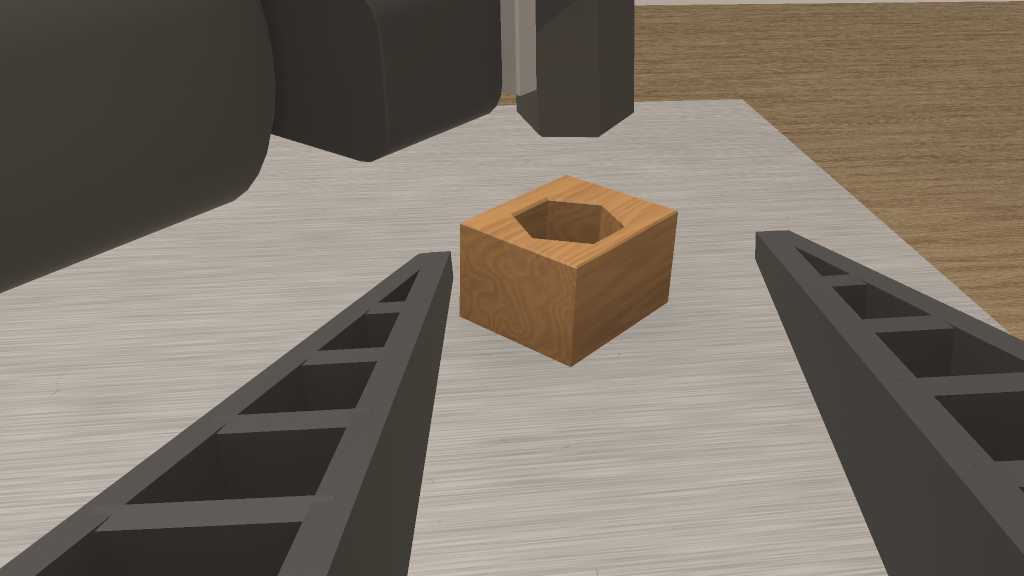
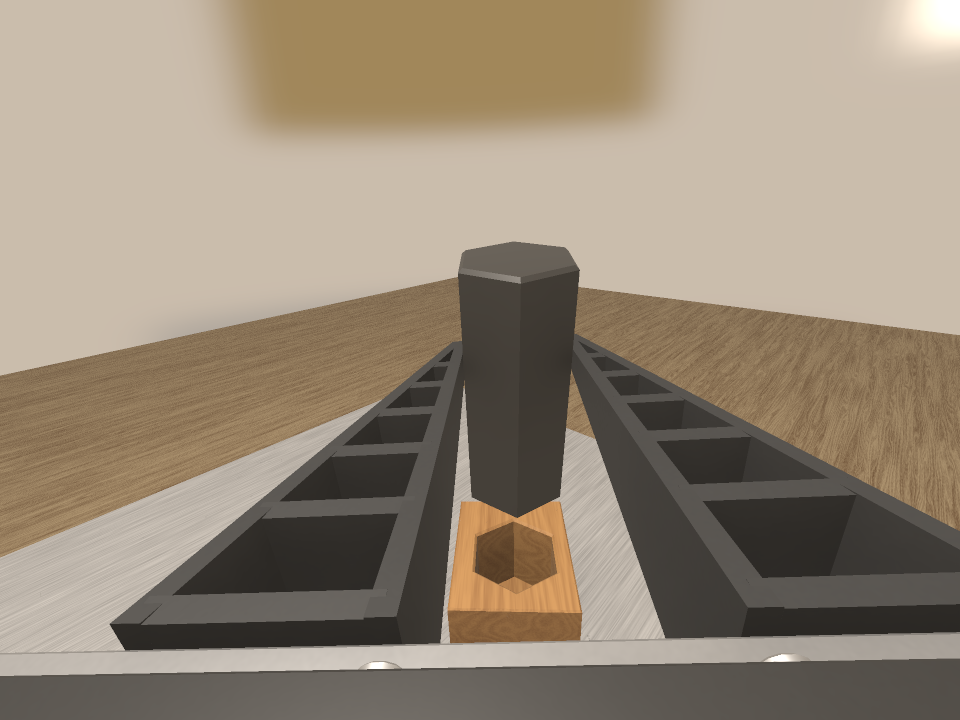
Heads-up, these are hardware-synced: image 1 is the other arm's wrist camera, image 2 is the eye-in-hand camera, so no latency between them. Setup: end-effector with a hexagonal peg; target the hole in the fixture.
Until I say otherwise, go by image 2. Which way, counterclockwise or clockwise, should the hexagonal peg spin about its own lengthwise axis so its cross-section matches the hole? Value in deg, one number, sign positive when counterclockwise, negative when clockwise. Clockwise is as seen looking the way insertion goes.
-1
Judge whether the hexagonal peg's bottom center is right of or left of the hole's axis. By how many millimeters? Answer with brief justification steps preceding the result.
Bottom at (514, 480), hole at (514, 552)
Gap along the axis ≈ 36.9 mm
Pushed straight in, it lands at (514, 552)
Its miss has a component of 0.0 px left
Scale that way ≈ 2.36 px/mm
Offset = 0.0 / 2.36 = 0.0 mm
=> 0.0 mm
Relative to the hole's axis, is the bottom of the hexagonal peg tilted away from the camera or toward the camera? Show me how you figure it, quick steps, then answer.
If it were straight, the hexagonal peg would be seen about 53° from end-on
It's seen about 44° from end-on
Its rear end leans 53 - 44 = 9° toward the camera, so its bottom points away from the camera
=> away
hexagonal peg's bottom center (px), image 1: (574, 115)
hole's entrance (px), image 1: (569, 219)
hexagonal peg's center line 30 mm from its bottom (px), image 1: (572, 26)
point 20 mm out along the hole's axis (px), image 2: (514, 514)
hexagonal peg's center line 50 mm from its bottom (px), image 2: (515, 372)
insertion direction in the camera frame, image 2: [0.04, 0.93, 0.36]
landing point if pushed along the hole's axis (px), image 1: (569, 219)
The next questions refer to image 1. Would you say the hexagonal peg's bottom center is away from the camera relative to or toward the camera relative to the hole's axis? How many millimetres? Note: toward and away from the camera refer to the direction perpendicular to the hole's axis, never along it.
toward, 0.1 mm
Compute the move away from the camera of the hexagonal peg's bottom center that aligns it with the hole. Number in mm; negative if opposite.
0.1
